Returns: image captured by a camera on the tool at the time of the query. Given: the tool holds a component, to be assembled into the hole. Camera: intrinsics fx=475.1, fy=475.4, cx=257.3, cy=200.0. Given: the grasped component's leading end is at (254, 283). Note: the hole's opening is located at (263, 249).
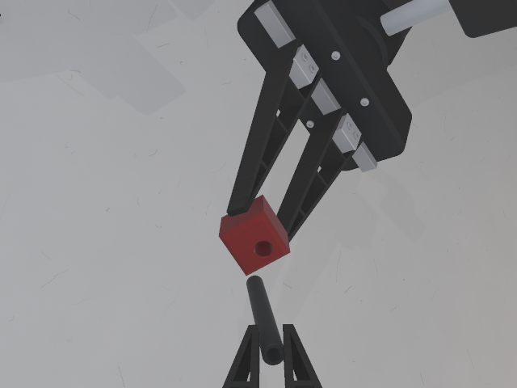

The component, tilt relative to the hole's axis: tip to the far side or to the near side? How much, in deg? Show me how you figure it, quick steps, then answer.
Tip at (254, 283)
50 mm back along its center line: (270, 341)
If it were straight, that would be at (255, 363)
The difference has a component of 20.1 px to the near side
At about 2.58 px/mm, that's 20.1 / 2.58 = 7.8 mm
Its tail end leans asin(7.8 / 50) = 9° that way, so its tip points to the far side
=> far side, 9°
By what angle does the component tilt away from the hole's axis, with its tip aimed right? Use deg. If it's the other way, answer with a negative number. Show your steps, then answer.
Tip at (254, 283)
50 mm back along its center line: (270, 341)
If it were straight, that would be at (255, 363)
The difference has a component of 15.2 px right
At about 3.14 px/mm, that's 15.2 / 3.14 = 4.8 mm
Its tail end leans asin(4.8 / 50) = 6° that way, so its tip points left
=> -6
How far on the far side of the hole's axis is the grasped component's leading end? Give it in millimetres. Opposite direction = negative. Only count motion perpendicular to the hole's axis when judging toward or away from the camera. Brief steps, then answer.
Tip at (254, 283), hole at (263, 249)
Gap along the axis ≈ 7.3 mm
Pushed straight in, it lands at (254, 274)
Its miss has a component of 25.1 px to the far side
Scale that way ≈ 2.07 px/mm
Offset = 25.1 / 2.07 = 12.1 mm
=> +12.1
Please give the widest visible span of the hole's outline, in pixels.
18 px
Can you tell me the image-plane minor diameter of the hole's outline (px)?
16 px
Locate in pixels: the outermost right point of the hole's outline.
(272, 249)
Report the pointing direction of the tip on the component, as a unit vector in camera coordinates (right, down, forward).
[-0.10, -0.20, 0.97]
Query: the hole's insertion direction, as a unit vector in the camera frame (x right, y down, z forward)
[-0.01, -0.35, 0.94]
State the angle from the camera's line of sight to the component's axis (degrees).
22°
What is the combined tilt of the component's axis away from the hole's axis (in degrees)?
11°
